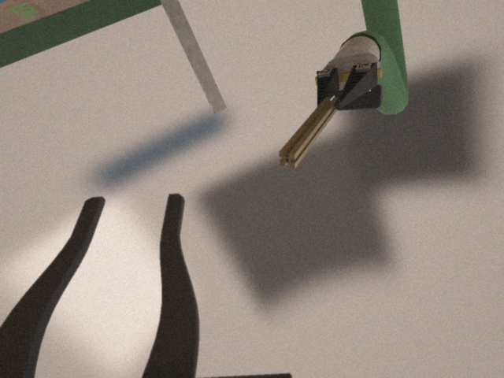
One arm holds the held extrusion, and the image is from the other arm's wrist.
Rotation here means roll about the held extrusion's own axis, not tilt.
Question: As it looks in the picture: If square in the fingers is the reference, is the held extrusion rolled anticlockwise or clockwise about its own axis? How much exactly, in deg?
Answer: 9° clockwise
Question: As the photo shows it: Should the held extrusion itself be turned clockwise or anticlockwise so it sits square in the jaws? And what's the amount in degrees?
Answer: 9° anticlockwise
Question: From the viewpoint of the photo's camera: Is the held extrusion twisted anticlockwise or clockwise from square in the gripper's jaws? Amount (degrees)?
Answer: 9° clockwise
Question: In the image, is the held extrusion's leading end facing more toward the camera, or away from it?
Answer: Toward
